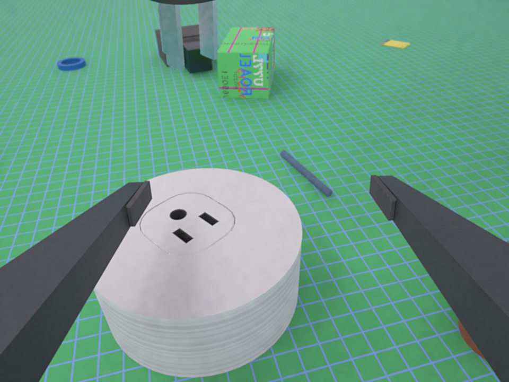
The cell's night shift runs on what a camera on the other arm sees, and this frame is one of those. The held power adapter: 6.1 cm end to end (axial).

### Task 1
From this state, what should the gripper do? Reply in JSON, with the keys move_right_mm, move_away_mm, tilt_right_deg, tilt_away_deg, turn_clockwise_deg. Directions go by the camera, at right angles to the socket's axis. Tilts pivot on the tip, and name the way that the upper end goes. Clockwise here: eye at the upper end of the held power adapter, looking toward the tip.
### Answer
{"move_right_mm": -6.4, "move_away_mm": -4.5, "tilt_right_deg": -3, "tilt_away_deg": 4, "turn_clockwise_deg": 0}
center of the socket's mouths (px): (187, 221)
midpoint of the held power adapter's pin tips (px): (182, 57)
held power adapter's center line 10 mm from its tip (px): (179, 23)
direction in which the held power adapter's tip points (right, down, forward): [-0.04, 0.77, 0.64]
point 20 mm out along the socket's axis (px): (180, 178)
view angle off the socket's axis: 50 degrees
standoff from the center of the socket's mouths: 60.9 mm
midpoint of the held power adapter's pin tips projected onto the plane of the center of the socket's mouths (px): (202, 211)
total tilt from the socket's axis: 5 degrees
